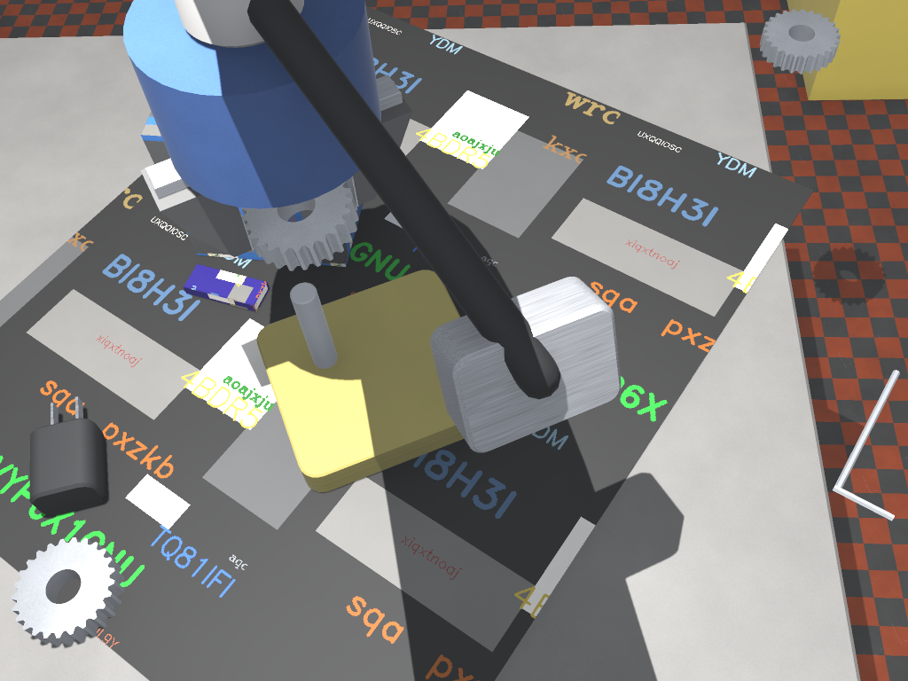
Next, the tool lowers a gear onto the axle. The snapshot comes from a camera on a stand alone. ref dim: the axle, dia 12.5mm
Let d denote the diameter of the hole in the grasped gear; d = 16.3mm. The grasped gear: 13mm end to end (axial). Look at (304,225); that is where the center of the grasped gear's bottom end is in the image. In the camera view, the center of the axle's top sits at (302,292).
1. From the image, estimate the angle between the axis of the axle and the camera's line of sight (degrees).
38.3°
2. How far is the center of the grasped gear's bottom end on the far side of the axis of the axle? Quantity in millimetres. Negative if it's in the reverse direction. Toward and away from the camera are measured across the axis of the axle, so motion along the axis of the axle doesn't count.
1.9
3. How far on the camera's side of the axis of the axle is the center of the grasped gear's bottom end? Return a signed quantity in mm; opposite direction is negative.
-1.9
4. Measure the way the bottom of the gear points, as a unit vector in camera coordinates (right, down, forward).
[0.13, 0.51, 0.85]
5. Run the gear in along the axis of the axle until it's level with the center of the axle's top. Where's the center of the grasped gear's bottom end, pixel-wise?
(322,283)
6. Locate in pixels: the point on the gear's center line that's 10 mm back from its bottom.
(297,210)
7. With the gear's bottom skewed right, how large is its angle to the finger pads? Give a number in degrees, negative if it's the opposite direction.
5.7
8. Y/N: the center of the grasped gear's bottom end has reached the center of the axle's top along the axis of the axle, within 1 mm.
No
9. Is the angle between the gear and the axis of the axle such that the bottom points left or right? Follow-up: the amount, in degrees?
Right, 4.1°
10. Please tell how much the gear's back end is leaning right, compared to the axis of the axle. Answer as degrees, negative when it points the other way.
-4.1
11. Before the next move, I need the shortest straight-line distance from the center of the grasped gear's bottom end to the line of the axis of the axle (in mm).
9.8 mm
